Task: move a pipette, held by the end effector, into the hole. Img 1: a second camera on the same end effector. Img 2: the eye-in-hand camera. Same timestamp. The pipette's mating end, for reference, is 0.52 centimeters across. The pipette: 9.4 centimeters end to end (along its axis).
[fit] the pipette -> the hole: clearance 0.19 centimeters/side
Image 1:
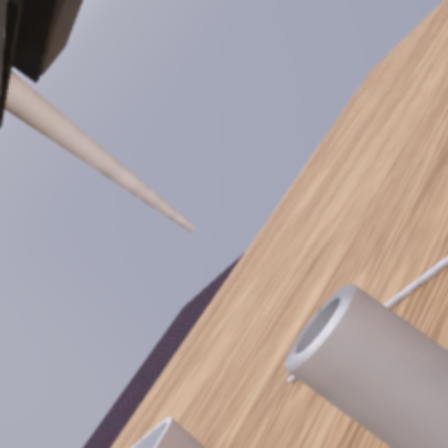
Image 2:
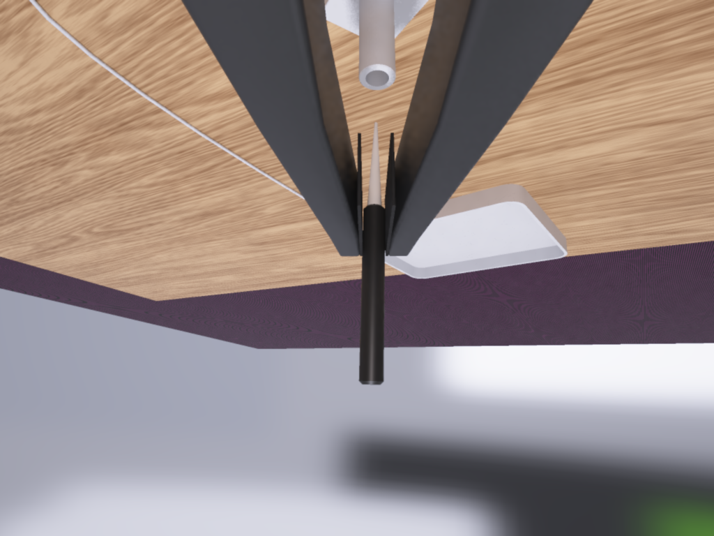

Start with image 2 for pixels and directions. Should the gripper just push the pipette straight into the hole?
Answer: Yes. It's lined up and straight, so slide it straight in.
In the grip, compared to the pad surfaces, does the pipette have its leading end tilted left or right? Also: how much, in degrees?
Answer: 1° right
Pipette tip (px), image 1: [193, 229]
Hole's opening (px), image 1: [317, 325]
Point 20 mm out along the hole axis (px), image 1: [189, 233]
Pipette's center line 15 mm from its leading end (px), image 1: [102, 161]
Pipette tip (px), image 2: [375, 123]
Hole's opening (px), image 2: [377, 78]
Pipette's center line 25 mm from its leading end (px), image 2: [374, 184]
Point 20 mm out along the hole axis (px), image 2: [377, 123]
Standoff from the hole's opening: 19.8 mm
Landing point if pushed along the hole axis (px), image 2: [375, 78]
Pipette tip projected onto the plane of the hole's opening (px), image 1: [320, 321]
